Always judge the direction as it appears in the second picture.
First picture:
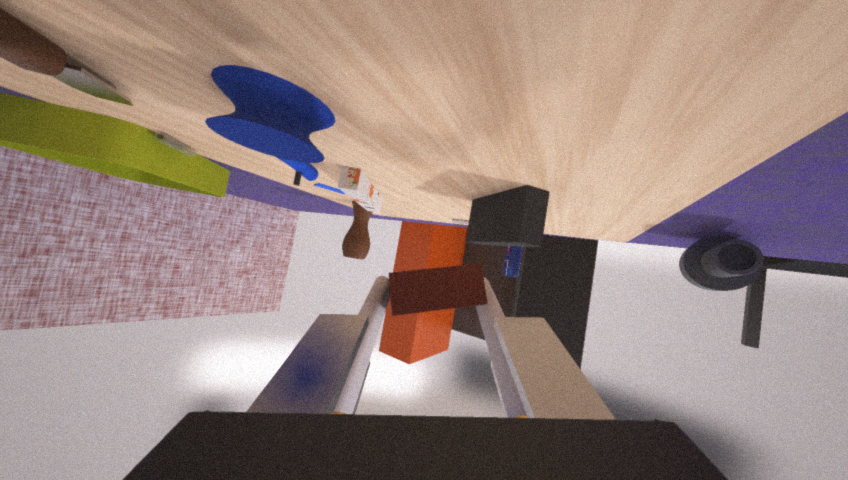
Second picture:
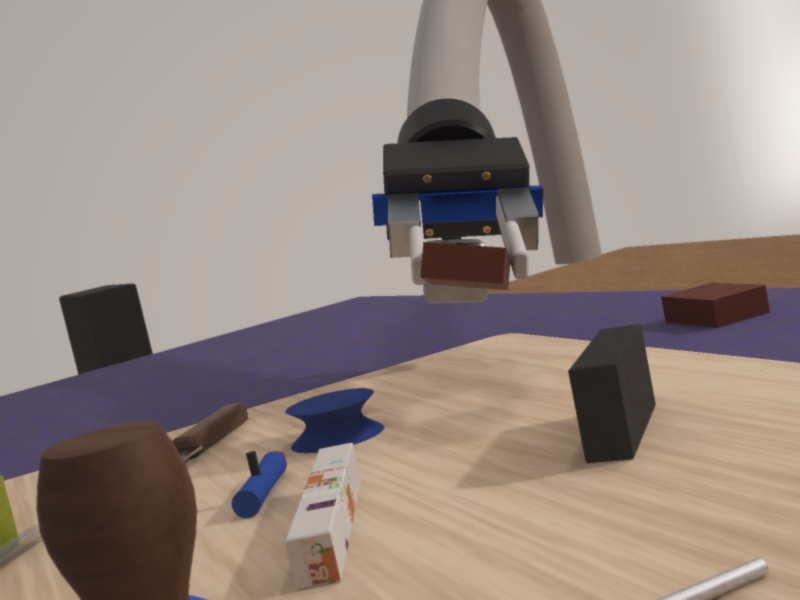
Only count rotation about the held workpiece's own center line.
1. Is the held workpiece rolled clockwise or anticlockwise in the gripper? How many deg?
clockwise, 8°
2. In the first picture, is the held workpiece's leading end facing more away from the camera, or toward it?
away
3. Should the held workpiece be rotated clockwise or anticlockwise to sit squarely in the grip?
anticlockwise
